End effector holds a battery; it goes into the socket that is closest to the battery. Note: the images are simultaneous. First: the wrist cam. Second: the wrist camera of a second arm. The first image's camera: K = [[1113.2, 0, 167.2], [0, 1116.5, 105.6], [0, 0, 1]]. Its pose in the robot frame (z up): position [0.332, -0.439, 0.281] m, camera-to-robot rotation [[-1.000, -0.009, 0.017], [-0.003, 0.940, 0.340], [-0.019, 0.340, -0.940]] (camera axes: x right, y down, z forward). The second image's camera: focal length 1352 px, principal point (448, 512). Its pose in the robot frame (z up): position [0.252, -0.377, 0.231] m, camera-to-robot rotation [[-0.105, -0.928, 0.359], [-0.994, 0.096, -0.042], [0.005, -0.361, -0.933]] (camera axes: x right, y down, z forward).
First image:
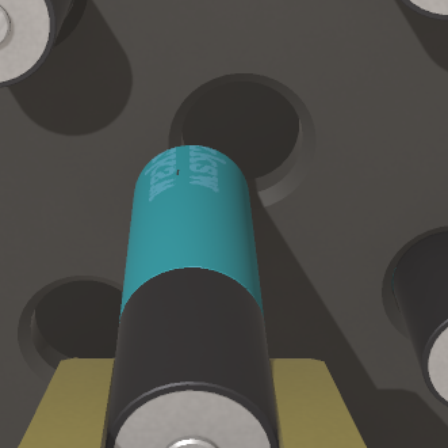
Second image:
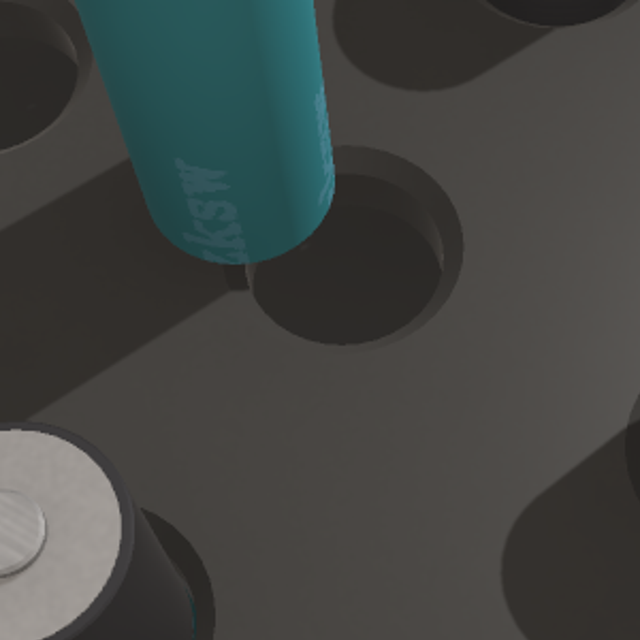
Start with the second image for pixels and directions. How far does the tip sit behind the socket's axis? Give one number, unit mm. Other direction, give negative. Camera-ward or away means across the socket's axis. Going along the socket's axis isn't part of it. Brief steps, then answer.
The second image: tip at (240, 184), socket at (342, 246)
The first image: tip at (191, 197), socket at (242, 143)
Let g be the gap along the axis, d the offset away from the second image's camera, and s the offset to the right in the second image
s ≈ -8.6 mm
In the second image it looks 6.9 mm out along the axis: 0.54 g + 0.84 d + 0.05 s = 6.9
In the first image it looks -9.0 mm across the axis (right is positive): -1.0 d + 0.04 s = -9.0
Solving: g = 0.1 mm, d = 8.7 mm
Answer: +8.7
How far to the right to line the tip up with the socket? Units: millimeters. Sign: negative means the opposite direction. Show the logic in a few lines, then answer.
Tip at (240, 184), socket at (342, 246)
Gap along the axis ≈ 0.2 mm
Pushed straight in, it lands at (240, 185)
Its miss has a component of 89.4 px to the left
Scale that way ≈ 10.43 px/mm
Offset = 89.4 / 10.43 = 8.6 mm
Answer: +8.6
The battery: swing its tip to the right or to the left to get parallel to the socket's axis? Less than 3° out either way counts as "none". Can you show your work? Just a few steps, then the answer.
Tip at (240, 184)
20 mm back along its center line: (207, 43)
If it were straight, that would be at (207, 43)
The difference has a component of 0.0 px to the left
At about 12.1 px/mm, that's 0.0 / 12.1 = 0.0 mm
Its back end leans asin(0.0 / 20) = 0° that way
Answer: none
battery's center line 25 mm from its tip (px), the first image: (191, 273)
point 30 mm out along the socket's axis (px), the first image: (252, 228)
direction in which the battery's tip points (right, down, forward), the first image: [0.02, -0.34, 0.94]
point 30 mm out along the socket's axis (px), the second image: (315, 27)
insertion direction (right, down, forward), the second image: [0.00, 0.36, 0.93]
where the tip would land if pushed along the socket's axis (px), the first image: (191, 197)
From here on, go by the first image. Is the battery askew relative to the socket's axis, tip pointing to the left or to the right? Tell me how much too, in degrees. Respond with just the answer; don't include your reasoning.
0°
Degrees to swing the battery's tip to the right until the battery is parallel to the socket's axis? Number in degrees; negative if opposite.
0
